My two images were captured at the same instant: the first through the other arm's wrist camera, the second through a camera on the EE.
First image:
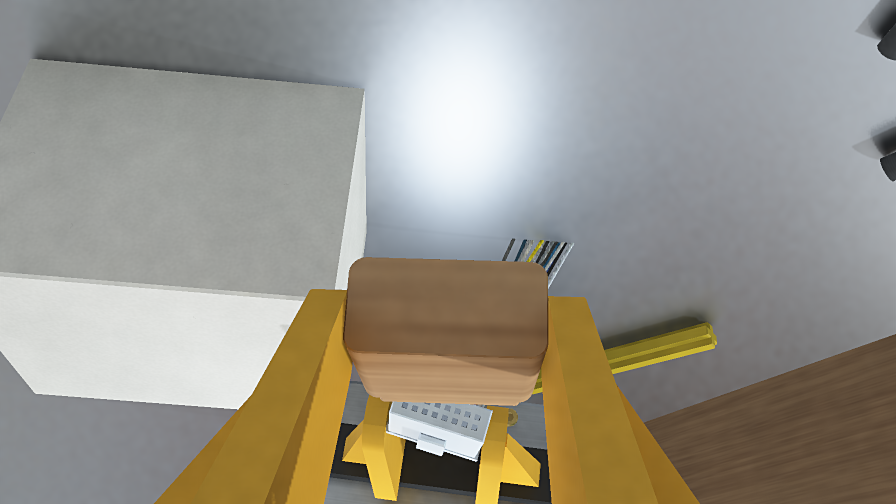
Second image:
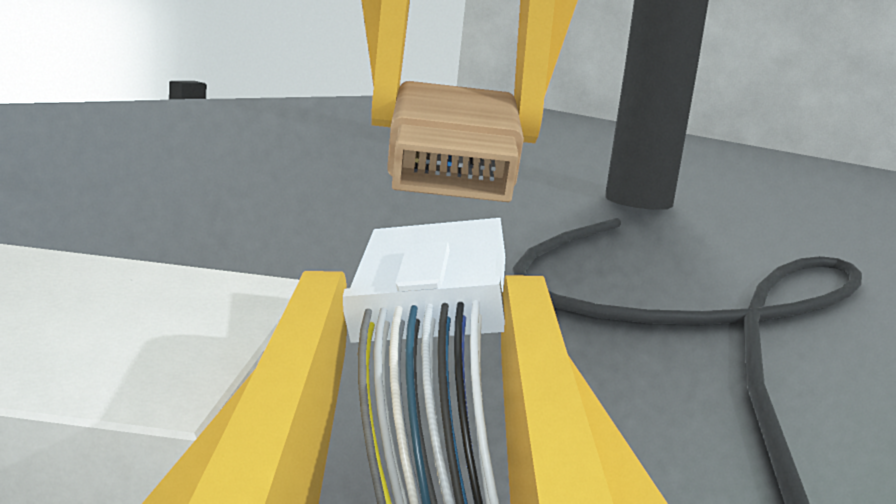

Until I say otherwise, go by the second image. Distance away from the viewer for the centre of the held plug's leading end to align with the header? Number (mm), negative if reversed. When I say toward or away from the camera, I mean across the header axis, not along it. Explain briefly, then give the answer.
The second image: leading end at [439, 242], header at [454, 172]
The first image: leading end at [441, 411], header at [450, 374]
Let g be the gap along the axis, d the offset away from the second image's camera, and s the offset to the right in the second image
s ≈ -2.1 mm
In the second image it looks 10.4 mm out along the axis: 0.37 g + 0.93 d + 0.02 s = 10.4
In the first image it looks 6.9 mm out along the axis: 0.25 g - 0.95 d + 0.17 s = 6.9
Solving: g = 28.5 mm, d = -0.1 mm
=> 0.1
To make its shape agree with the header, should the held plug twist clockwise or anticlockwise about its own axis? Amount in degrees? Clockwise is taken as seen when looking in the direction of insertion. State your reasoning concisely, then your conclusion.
Across its leading end, its midline runs from [378, 247] to [502, 236]
Matched to the header, that would run from [377, 233] to [502, 251]
So it's rolled about 15° anticlockwise
=> clockwise, 15°
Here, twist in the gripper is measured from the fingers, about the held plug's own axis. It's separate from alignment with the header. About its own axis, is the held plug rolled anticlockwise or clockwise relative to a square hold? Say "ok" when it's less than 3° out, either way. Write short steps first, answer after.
Across its leading end, its midline runs from [378, 247] to [502, 236]
Square in the fingers, that would run from [377, 238] to [503, 246]
So it's rolled about 9° anticlockwise
=> anticlockwise
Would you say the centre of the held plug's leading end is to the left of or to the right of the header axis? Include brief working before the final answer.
Leading end at [439, 242], header at [454, 172]
Gap along the axis ≈ 28.4 mm
Pushed straight in, it lands at [442, 171]
Its miss has a component of 11.7 px to the left
Scale that way ≈ 5.54 px/mm
Offset = 11.7 / 5.54 = 2.1 mm
=> left
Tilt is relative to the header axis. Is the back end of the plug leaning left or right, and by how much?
Left, 5°
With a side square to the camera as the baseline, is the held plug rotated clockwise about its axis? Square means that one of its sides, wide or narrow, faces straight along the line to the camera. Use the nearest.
no
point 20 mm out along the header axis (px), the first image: [451, 401]
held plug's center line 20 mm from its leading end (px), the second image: [423, 310]
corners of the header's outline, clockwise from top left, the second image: [403, 149], [510, 161], [504, 195], [399, 184]
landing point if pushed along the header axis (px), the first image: [437, 374]
